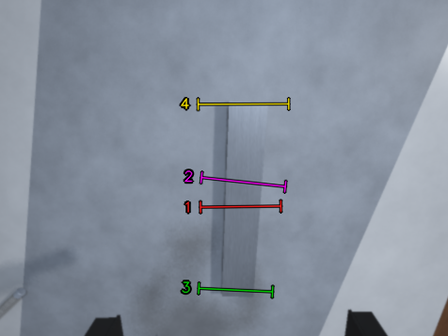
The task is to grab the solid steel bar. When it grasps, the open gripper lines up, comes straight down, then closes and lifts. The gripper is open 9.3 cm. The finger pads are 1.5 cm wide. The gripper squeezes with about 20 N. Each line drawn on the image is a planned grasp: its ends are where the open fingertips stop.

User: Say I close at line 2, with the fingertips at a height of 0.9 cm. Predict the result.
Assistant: It swings in the fingers, since they grip too far from its center of mass.
